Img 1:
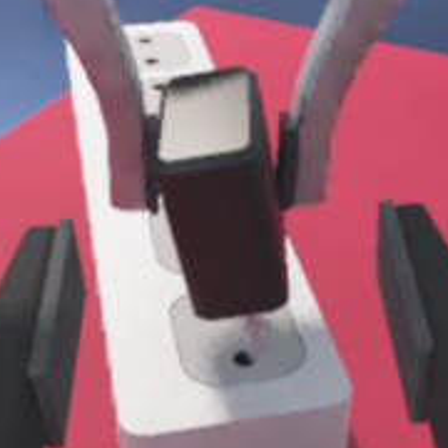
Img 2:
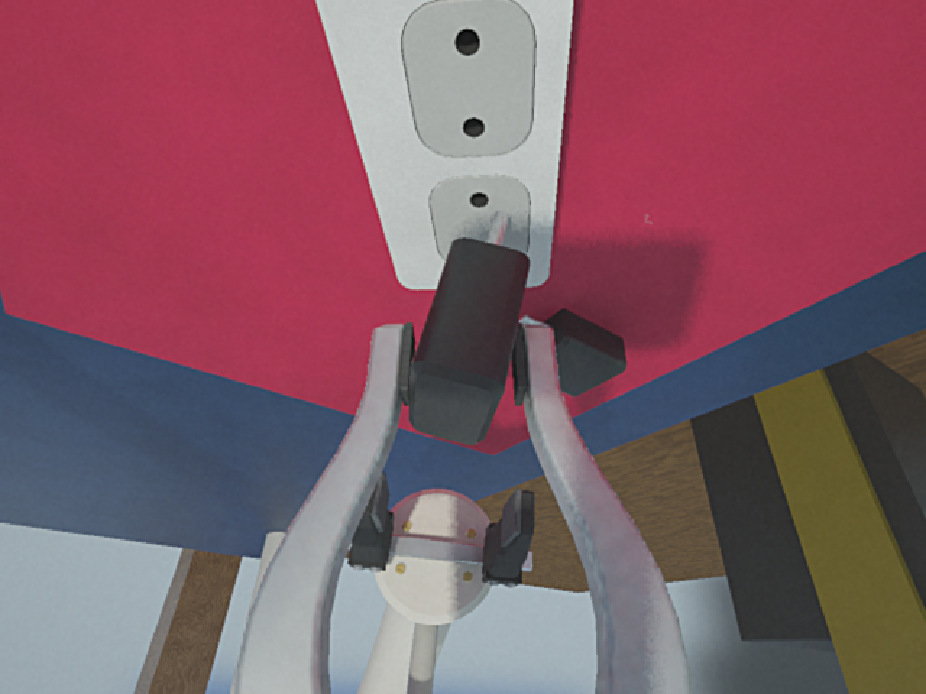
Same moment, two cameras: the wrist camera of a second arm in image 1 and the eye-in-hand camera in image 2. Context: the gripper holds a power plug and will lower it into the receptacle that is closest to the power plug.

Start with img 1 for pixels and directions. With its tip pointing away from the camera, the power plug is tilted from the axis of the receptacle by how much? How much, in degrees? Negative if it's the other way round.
2.4
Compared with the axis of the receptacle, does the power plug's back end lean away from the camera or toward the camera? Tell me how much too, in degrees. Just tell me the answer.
toward, 2.4°
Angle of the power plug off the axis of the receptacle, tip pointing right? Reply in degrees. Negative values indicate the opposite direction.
10.2
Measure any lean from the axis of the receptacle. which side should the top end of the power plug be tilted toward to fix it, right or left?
right
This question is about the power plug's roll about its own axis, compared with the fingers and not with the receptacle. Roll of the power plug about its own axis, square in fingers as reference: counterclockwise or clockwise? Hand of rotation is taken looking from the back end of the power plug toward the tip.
clockwise
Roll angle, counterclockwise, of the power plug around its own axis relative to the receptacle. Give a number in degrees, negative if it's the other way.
-11.5
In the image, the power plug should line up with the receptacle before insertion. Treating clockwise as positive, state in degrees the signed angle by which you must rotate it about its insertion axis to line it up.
-11.5°
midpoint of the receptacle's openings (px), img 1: x=235, y=331
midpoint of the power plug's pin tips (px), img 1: x=256, y=325
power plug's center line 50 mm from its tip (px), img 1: x=213, y=140
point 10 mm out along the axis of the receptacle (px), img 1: x=235, y=297
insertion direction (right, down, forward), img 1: [-0.02, 0.83, 0.55]
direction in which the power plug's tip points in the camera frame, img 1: [0.16, 0.80, 0.58]
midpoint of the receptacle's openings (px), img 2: x=481, y=226
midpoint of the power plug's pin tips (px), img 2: x=495, y=239
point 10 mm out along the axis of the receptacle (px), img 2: x=480, y=251
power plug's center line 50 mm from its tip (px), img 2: x=456, y=388
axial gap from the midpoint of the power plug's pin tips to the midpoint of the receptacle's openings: 3.0 mm
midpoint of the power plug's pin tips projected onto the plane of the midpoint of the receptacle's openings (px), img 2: x=495, y=232
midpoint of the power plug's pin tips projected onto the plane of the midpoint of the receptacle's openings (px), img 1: x=256, y=335
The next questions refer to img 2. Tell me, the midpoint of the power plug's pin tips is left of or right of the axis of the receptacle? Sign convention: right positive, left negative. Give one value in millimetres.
4.3
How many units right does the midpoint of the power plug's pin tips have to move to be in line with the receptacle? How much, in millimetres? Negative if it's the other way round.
-4.3
